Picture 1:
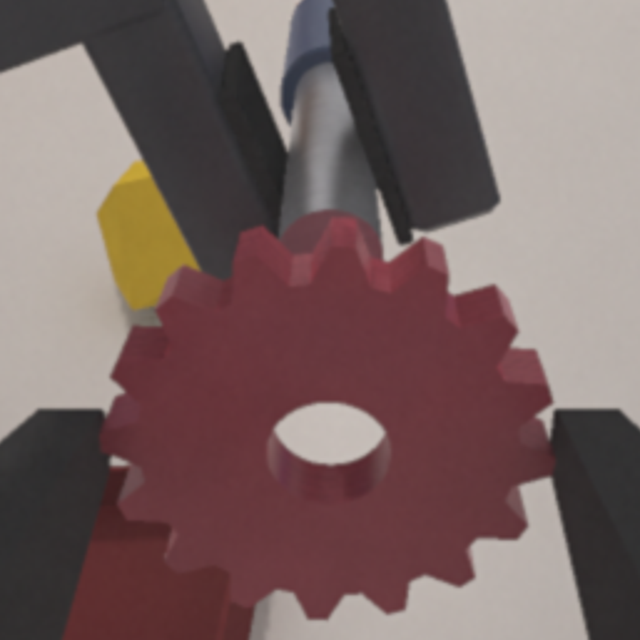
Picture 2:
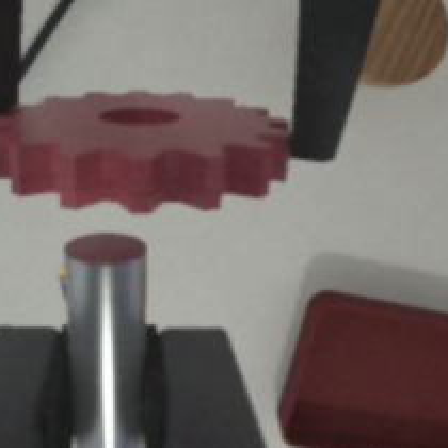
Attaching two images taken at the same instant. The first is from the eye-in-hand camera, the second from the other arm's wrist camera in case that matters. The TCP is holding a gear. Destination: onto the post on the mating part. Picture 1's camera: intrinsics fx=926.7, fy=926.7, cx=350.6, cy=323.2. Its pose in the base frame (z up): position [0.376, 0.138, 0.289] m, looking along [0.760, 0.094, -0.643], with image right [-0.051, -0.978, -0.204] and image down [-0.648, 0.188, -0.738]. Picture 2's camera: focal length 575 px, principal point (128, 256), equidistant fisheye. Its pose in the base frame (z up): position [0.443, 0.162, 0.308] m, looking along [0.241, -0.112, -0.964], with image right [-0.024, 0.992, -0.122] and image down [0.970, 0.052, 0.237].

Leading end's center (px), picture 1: (330, 416)
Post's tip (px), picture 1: (330, 258)
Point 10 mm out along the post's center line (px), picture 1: (330, 302)
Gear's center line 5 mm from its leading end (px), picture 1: (329, 442)
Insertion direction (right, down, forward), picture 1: [-0.02, -0.51, 0.86]
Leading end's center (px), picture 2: (139, 158)
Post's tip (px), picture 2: (105, 247)
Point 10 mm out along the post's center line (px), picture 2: (104, 182)
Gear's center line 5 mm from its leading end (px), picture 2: (139, 129)
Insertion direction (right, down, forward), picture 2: [0.00, 0.92, 0.40]
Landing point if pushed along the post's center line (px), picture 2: (138, 215)
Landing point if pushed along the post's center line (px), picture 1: (330, 368)

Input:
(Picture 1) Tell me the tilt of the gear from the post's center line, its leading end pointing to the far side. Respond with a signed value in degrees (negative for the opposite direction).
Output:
2.6

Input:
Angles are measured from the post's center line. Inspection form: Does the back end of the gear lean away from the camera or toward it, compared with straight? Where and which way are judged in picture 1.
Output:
The back end leans 2.6° toward the camera.

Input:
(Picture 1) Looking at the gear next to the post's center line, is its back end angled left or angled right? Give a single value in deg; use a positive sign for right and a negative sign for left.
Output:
-1.0

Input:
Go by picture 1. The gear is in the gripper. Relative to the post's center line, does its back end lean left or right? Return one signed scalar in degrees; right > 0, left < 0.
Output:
-1.0

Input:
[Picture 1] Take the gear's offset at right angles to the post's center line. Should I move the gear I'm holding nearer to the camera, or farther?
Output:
I should move it nearer.
